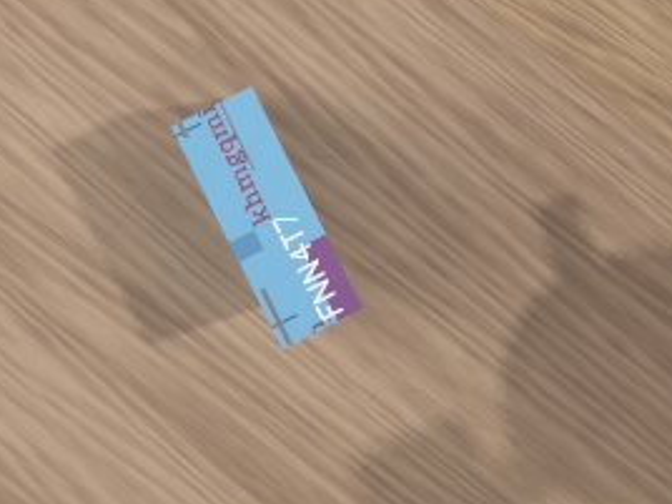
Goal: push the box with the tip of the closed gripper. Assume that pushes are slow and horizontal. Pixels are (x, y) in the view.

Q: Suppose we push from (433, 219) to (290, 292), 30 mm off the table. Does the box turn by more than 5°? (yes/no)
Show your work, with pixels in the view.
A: In the view, it goes mostly left.
The center of mass is at (262, 206).
The push's line passes below the center of mass.
Pushing left, below the center of mass, turns it clockwise.
Answer: yes
